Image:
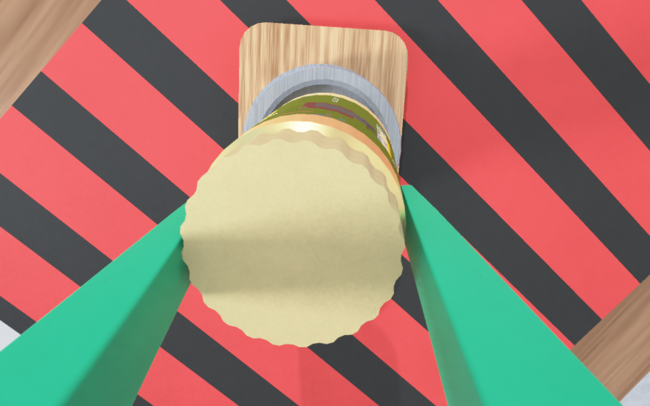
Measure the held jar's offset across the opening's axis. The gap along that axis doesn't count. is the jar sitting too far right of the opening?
no

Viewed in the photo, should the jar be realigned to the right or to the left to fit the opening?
Right

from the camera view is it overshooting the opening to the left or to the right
to the left

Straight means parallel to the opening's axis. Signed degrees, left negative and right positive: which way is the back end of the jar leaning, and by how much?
-10°

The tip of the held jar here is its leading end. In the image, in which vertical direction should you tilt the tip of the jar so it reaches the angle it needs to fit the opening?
Down

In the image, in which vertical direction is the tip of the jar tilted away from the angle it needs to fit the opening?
Up

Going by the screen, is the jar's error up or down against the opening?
The error is down on the screen.

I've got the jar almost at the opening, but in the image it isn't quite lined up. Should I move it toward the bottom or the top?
top

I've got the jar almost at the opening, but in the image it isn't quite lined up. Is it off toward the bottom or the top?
bottom
